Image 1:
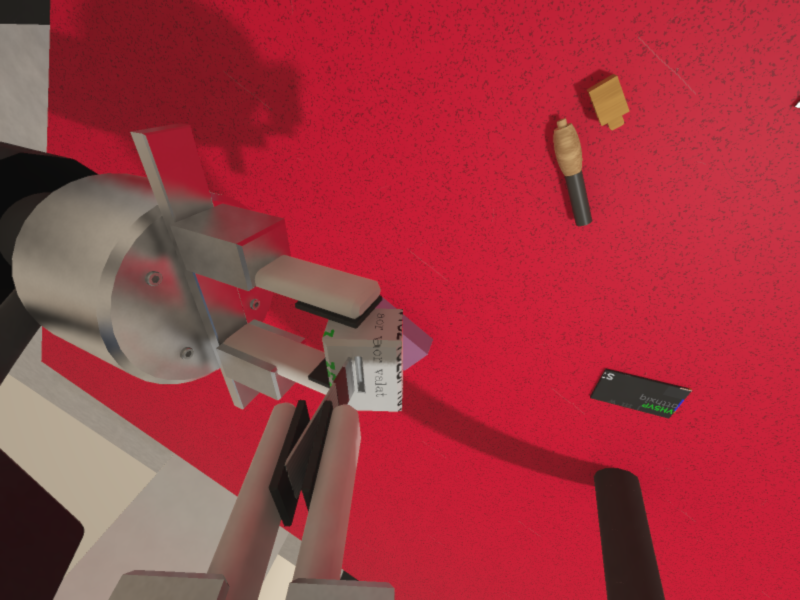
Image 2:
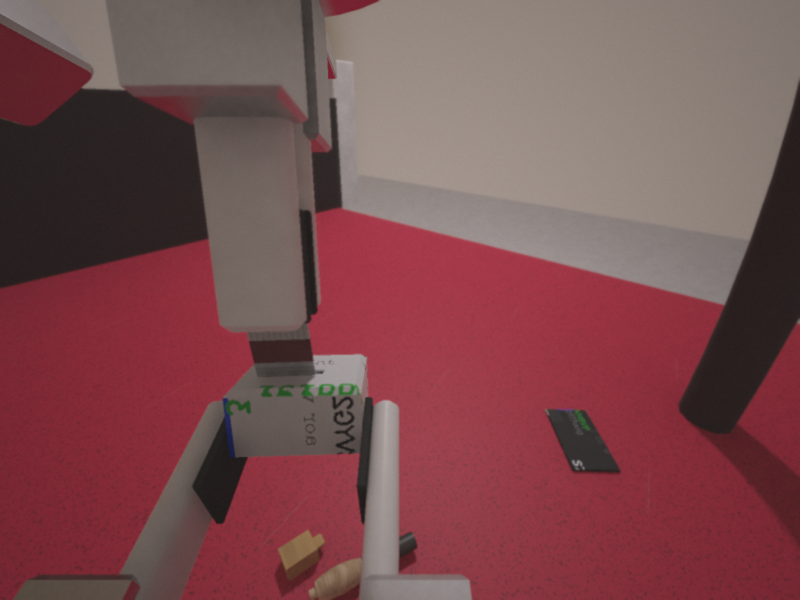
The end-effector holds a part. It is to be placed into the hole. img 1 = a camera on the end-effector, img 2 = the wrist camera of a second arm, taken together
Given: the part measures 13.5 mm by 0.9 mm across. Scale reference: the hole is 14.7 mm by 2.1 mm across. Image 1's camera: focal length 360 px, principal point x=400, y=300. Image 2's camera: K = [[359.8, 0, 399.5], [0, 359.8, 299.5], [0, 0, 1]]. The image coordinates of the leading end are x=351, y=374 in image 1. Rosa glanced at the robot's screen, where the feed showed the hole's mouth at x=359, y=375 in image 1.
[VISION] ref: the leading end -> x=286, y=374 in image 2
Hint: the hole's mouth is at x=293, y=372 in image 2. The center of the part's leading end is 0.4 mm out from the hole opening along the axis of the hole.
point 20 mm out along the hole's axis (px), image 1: x=348, y=435
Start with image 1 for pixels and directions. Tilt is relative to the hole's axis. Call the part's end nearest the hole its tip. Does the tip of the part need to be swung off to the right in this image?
No.
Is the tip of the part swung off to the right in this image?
Yes.
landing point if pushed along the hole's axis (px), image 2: x=287, y=376
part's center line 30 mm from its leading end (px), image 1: x=299, y=467
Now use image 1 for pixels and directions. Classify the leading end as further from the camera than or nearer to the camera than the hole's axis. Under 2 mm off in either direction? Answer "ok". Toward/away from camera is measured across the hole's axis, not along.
ok
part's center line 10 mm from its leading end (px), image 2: x=279, y=339
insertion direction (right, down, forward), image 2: [0.01, 0.98, 0.22]
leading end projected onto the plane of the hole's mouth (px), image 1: x=351, y=373
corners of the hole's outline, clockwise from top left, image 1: x=354, y=357, x=361, y=357, x=364, y=392, x=357, y=392
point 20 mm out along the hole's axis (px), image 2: x=286, y=291
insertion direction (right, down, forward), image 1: [0.04, -0.57, 0.82]
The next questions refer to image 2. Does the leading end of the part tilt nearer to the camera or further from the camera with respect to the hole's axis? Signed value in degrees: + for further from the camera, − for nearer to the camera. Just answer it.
13
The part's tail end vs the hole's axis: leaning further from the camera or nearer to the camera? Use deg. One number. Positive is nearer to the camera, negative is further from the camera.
13
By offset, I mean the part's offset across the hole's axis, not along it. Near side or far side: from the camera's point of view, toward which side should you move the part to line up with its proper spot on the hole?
Far side
